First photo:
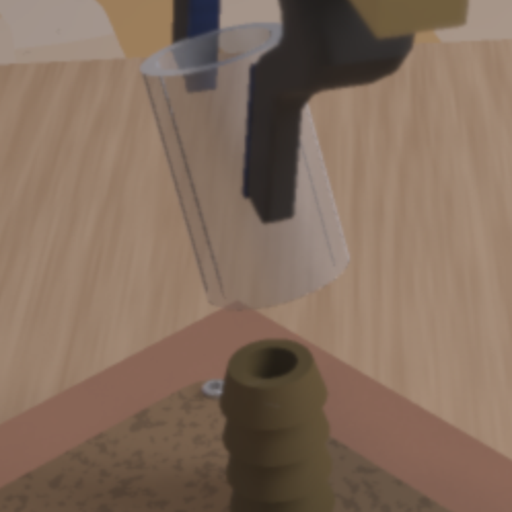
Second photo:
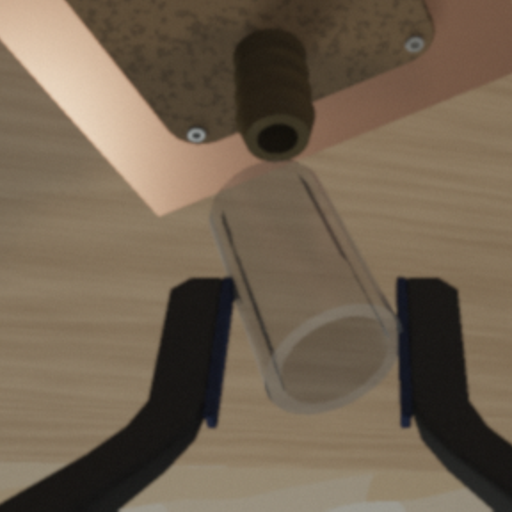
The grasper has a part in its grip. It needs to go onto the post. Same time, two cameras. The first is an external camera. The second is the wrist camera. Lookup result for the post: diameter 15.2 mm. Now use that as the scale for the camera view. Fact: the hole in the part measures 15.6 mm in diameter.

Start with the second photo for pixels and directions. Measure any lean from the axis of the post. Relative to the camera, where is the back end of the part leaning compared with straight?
Toward the camera
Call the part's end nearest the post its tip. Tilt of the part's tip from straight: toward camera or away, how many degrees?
Away, 7°
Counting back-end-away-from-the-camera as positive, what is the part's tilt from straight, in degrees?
-7 degrees
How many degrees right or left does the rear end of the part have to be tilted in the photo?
13° left.
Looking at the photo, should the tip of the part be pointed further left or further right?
It should be pointed further right.
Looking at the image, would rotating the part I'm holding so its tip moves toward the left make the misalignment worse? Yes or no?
Yes
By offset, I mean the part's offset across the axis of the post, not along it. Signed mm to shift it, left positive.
-2.8 mm
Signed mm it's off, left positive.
2.8 mm
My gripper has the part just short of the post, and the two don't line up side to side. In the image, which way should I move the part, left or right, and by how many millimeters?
Right, 2.8 mm
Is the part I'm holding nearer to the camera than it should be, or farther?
It's farther than it should be.
